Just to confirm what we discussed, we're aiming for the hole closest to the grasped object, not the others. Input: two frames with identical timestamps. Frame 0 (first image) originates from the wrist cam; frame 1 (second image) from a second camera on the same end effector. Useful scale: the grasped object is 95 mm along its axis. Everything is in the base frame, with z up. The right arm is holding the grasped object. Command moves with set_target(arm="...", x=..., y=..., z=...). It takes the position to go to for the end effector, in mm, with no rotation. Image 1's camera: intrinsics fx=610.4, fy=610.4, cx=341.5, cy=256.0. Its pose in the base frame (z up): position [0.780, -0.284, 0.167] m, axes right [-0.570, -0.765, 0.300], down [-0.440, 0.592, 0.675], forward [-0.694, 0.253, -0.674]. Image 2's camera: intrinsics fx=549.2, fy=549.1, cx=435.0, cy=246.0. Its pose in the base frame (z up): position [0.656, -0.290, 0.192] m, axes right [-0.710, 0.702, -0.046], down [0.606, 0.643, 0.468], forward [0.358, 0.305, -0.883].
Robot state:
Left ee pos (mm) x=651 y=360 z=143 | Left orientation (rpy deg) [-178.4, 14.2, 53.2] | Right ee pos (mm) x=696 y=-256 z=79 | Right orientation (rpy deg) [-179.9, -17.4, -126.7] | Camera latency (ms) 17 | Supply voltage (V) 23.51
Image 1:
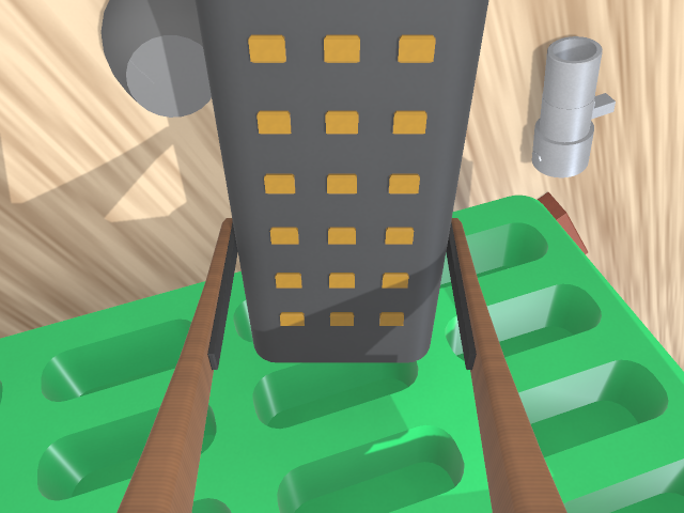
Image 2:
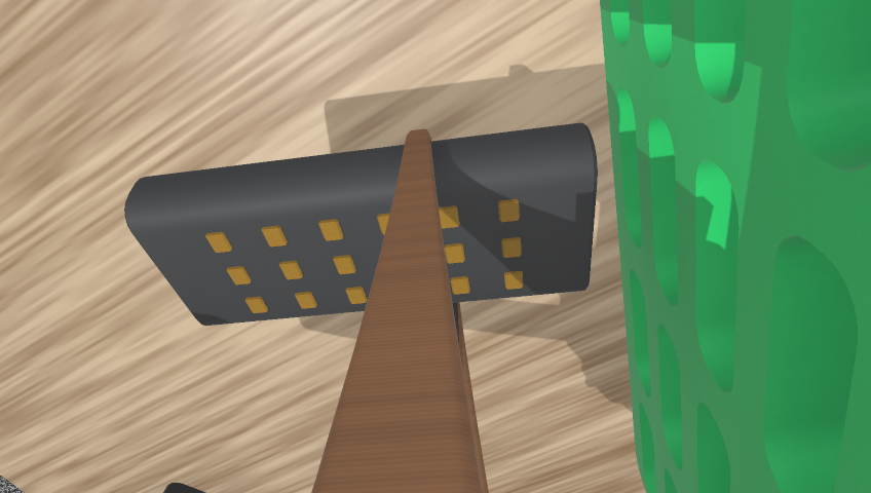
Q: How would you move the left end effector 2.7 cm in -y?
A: set_target(arm="left", x=651, y=333, z=143)
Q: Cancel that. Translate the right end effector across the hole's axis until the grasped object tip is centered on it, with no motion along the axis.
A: set_target(arm="right", x=698, y=-253, z=80)
